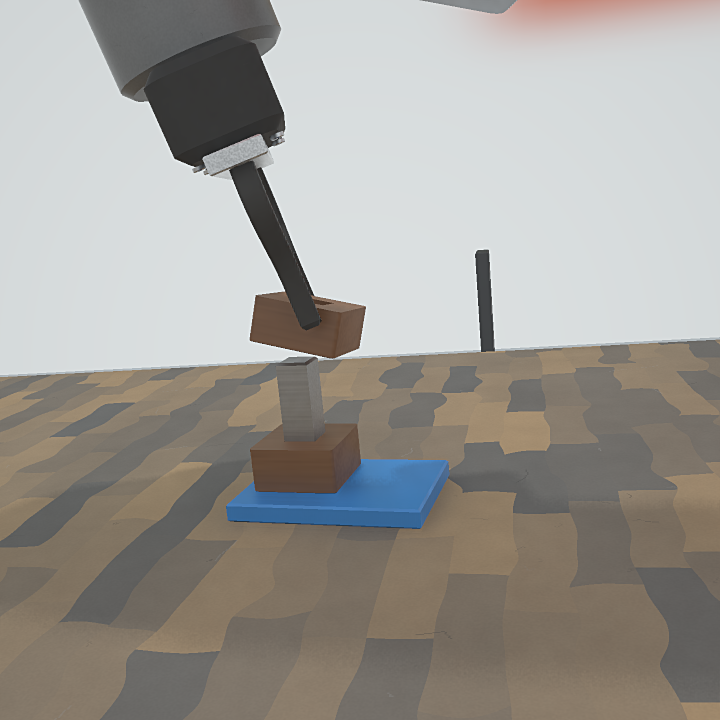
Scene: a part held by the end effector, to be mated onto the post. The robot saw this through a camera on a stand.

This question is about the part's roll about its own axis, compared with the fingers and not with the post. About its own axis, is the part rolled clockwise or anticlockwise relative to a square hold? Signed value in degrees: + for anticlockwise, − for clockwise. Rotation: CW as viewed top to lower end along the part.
-22
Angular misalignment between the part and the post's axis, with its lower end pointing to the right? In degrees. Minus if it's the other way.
-15
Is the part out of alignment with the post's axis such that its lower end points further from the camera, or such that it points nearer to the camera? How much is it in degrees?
0°
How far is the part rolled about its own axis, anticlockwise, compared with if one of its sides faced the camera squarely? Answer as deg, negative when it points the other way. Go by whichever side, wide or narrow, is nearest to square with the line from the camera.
-19
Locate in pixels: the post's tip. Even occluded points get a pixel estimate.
[296, 359]
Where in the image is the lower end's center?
[306, 344]
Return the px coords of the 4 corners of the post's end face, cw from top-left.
[278, 363], [289, 356], [314, 356], [304, 362]
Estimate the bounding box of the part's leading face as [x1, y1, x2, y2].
[247, 332, 360, 359]
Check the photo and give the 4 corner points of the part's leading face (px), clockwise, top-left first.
[247, 340], [282, 332], [360, 348], [333, 359]
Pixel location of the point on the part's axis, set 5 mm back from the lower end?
[308, 331]
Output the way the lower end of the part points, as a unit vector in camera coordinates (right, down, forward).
[-0.16, 0.97, 0.18]
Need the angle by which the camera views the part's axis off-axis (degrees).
80°
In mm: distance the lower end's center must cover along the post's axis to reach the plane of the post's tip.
5.5 mm
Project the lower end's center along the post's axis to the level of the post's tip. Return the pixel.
[307, 359]
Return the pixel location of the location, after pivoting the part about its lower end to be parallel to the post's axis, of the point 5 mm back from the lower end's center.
[304, 331]
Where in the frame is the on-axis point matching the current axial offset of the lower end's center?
[295, 345]
